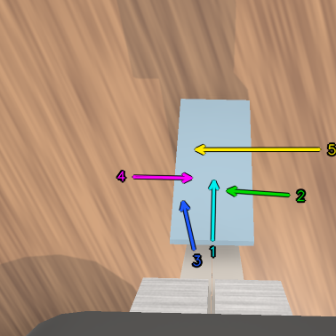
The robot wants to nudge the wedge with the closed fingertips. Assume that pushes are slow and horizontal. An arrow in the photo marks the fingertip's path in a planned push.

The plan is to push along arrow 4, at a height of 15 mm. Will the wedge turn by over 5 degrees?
No
